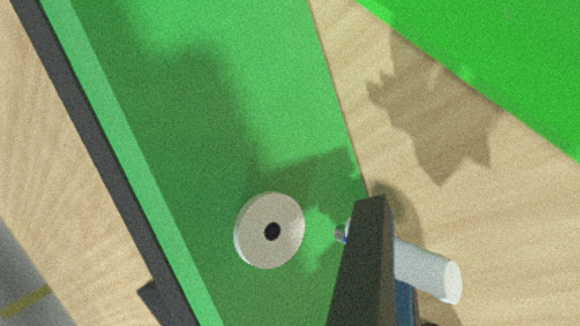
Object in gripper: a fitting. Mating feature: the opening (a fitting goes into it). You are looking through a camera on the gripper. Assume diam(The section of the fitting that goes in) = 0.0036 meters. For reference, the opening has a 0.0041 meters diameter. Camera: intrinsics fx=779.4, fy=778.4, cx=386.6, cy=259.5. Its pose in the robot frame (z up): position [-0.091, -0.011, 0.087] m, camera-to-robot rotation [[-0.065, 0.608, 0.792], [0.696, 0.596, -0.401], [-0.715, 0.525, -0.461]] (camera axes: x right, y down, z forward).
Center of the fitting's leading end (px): (338, 231)
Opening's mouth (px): (272, 231)
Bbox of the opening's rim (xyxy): [263, 221, 280, 241]
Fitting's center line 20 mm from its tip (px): (410, 264)
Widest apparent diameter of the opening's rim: 20 px
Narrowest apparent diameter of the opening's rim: 16 px
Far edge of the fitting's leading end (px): (343, 233)
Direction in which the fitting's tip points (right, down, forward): [-0.71, -0.33, 0.62]
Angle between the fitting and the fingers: 46°
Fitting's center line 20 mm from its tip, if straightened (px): (404, 257)
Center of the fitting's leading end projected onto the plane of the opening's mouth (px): (307, 219)
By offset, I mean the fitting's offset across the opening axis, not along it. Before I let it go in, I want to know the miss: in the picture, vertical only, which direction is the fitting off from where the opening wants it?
Up
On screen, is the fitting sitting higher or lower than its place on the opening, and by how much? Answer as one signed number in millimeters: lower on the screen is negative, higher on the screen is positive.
+5 mm
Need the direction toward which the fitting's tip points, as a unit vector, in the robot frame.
[0.34, -0.94, 0.05]
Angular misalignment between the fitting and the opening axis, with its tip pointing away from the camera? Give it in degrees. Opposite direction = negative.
-7
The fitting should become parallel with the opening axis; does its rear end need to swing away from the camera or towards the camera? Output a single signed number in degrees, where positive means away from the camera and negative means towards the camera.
-7
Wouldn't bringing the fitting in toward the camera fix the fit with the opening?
Yes
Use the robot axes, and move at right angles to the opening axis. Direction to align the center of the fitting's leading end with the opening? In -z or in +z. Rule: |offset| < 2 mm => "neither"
+z
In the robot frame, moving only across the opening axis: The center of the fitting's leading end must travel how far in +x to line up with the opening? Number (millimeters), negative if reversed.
-2
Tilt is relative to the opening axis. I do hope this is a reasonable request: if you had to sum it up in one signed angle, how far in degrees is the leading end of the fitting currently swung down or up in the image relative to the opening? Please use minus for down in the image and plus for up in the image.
+2°
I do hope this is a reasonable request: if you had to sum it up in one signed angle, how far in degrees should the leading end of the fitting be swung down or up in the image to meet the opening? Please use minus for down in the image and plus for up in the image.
-2°
